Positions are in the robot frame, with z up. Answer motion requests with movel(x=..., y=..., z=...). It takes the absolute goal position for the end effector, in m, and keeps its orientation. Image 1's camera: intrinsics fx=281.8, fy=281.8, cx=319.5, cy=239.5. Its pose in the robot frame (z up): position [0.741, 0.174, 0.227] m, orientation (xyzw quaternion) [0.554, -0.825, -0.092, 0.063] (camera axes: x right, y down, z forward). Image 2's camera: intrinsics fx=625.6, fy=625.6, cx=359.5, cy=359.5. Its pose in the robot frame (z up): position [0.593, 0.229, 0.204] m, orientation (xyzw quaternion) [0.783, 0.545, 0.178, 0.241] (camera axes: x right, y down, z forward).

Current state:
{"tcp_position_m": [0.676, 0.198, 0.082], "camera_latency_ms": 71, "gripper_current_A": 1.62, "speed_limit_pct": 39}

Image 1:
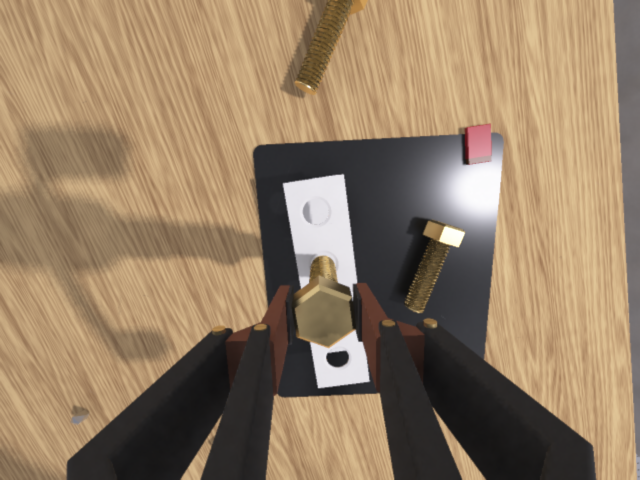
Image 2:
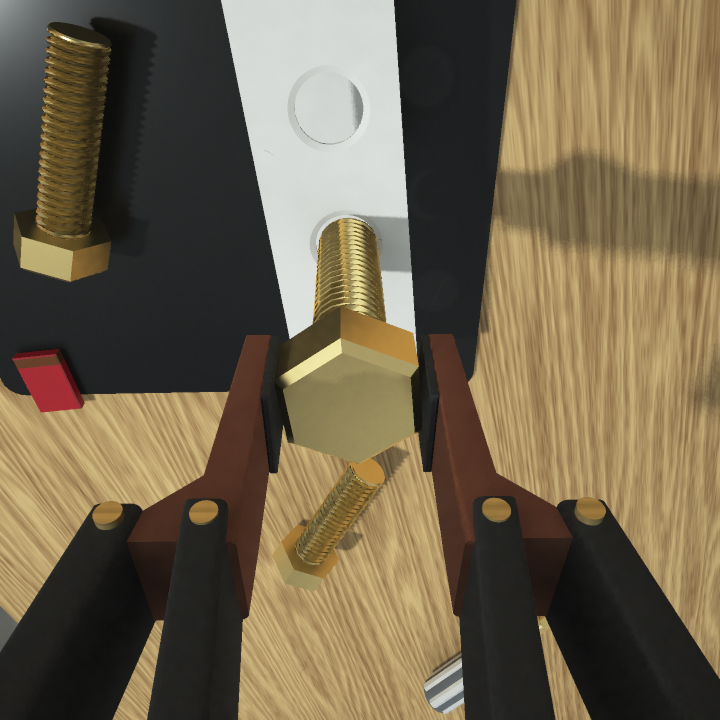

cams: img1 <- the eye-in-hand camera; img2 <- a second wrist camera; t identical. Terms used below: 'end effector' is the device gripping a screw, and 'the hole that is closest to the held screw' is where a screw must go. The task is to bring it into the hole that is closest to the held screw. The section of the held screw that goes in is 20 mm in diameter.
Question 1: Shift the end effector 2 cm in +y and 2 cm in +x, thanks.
movel(x=0.696, y=0.218, z=0.082)

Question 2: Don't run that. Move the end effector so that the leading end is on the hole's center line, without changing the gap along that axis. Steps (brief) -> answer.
Now at [0.676, 0.198, 0.082]
Move by [0.001, -0.001, 0.000]
x: 0.676 + 0.001 = 0.677
y: 0.198 - 0.001 = 0.197
z: 0.082 + 0.000 = 0.082
Answer: movel(x=0.677, y=0.197, z=0.082)
